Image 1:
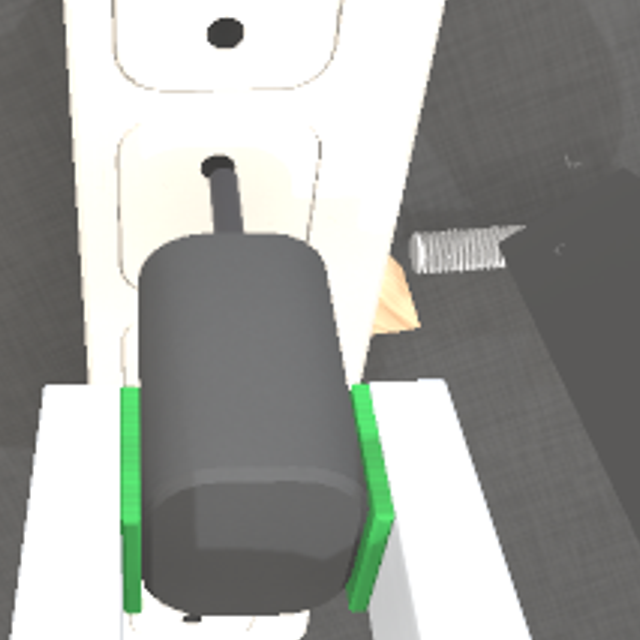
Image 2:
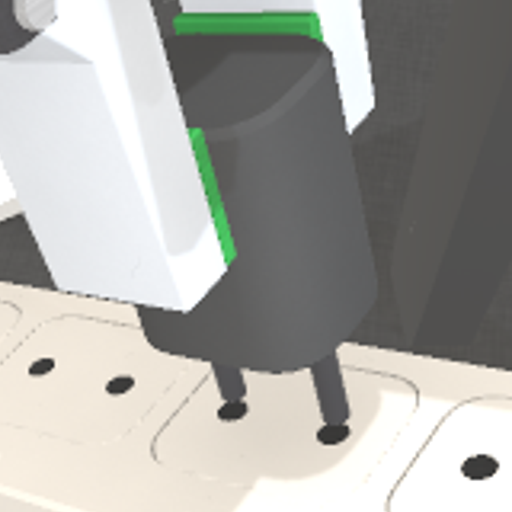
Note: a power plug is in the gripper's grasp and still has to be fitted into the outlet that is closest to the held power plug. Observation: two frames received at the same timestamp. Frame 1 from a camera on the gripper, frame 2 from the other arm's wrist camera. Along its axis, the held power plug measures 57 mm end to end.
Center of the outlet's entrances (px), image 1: (215, 213)
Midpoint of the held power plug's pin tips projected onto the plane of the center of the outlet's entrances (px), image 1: (218, 204)
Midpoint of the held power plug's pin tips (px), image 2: (284, 406)
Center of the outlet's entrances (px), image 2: (281, 421)
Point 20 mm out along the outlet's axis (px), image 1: (223, 306)
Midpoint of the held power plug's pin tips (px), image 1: (220, 222)
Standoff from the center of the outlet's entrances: 4.2 mm
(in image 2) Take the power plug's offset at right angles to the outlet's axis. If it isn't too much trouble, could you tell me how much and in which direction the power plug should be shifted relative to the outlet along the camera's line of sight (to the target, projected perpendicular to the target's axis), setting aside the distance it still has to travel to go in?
1.5 mm away from the camera
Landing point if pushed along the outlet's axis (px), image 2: (289, 426)
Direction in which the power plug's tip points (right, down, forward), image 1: [0.00, -0.71, 0.70]
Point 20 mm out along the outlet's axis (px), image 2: (254, 324)
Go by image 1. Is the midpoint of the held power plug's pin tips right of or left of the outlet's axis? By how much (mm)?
Right, 0.7 mm
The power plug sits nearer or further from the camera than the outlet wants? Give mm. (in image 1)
Nearer, 1.8 mm.
